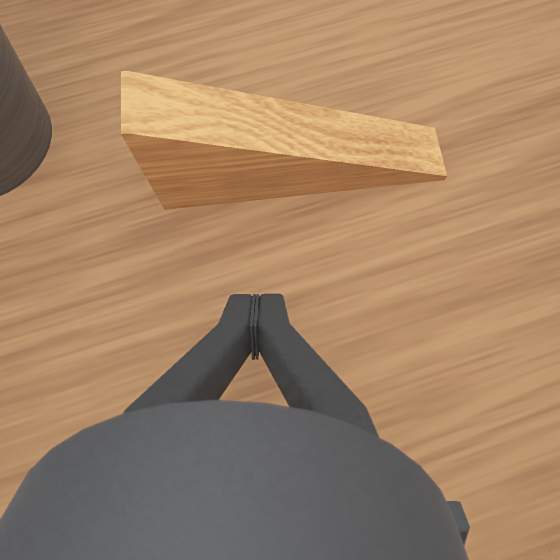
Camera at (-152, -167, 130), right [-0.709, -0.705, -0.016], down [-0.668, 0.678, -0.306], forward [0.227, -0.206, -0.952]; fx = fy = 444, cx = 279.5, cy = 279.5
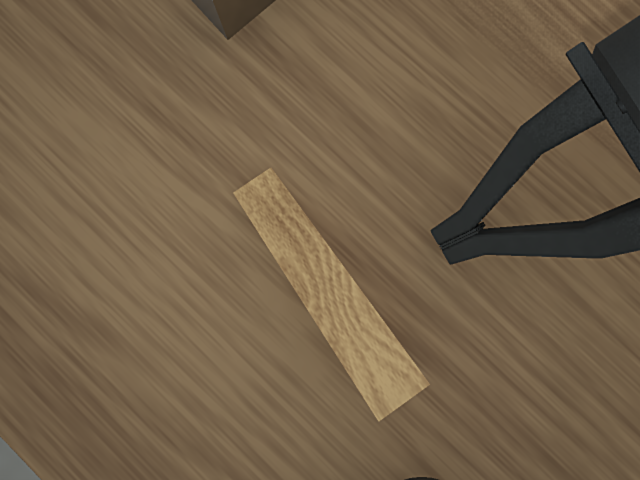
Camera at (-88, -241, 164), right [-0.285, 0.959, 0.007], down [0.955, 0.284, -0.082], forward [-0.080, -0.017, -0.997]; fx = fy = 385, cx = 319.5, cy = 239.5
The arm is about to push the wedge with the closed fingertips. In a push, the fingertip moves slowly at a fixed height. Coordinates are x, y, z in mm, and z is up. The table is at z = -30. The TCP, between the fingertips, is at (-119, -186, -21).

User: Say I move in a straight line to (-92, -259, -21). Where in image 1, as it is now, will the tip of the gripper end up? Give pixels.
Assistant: (341, 136)

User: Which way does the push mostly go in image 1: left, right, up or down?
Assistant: up

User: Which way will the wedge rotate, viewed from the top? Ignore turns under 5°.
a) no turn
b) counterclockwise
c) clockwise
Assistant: b

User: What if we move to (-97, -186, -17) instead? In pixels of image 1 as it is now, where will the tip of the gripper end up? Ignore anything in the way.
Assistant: (214, 266)
